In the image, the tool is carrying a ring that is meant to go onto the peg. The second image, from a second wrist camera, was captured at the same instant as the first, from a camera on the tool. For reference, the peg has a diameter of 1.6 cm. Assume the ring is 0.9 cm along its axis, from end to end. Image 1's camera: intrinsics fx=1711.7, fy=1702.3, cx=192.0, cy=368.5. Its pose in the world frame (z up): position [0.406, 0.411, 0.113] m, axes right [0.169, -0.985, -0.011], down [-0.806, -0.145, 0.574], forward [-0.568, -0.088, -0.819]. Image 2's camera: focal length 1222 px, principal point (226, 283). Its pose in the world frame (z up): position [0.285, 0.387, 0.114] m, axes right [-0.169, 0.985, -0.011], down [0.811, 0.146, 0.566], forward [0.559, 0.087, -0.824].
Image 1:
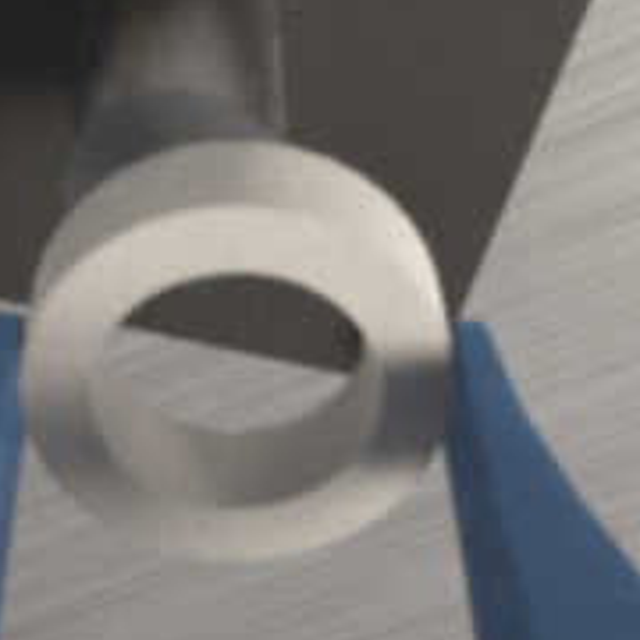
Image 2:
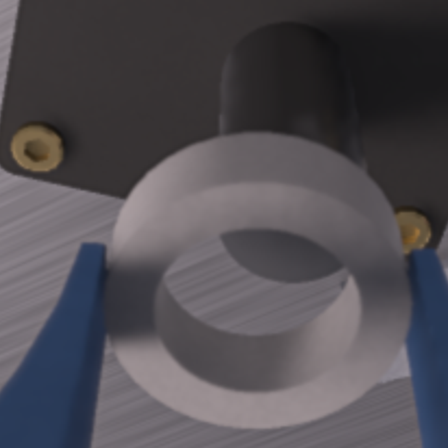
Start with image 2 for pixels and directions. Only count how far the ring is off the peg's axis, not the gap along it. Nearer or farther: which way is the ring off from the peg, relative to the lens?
Nearer

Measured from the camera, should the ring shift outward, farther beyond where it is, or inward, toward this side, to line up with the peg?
Outward

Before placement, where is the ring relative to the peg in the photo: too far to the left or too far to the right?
It's too far to the left.

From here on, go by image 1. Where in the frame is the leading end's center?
(235, 321)

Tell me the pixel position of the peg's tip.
(175, 191)

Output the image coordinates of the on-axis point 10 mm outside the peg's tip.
(172, 265)

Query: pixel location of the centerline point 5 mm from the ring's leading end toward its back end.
(235, 363)

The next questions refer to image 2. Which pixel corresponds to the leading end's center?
(256, 258)

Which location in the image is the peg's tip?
(295, 218)

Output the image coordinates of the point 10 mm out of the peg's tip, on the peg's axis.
(298, 273)

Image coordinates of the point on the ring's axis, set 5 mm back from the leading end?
(256, 290)

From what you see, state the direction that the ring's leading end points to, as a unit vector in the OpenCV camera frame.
[0.01, -0.58, 0.82]

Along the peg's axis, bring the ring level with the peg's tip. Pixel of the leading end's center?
(255, 193)

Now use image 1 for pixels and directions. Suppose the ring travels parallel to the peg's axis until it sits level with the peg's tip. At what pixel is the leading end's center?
(233, 228)

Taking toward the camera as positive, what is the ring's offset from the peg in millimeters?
-3.0 mm
